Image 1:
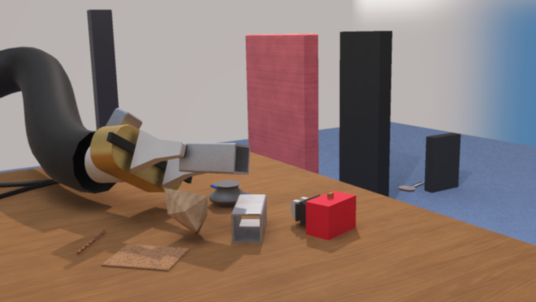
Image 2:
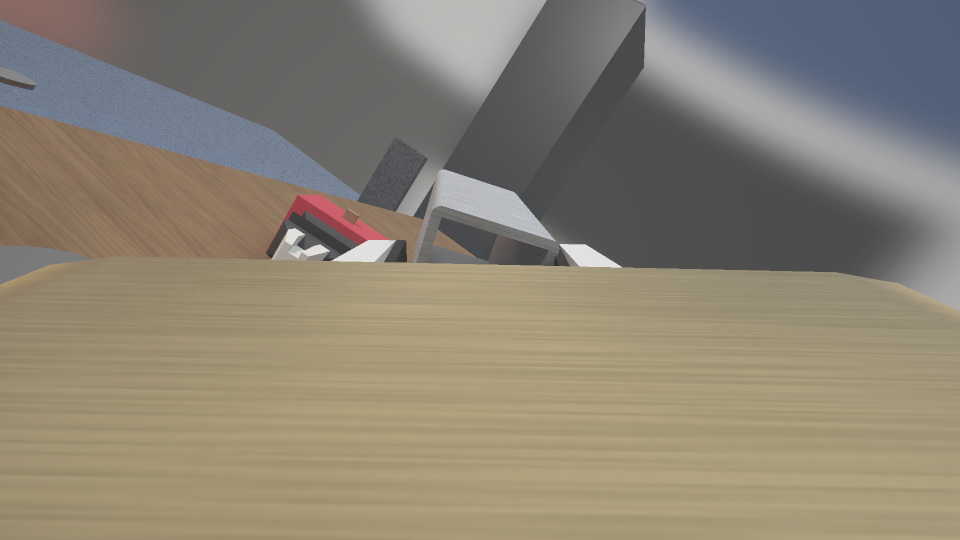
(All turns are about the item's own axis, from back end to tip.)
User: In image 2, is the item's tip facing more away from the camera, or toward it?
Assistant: Away
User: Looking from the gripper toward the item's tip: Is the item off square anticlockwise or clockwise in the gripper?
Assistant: Clockwise
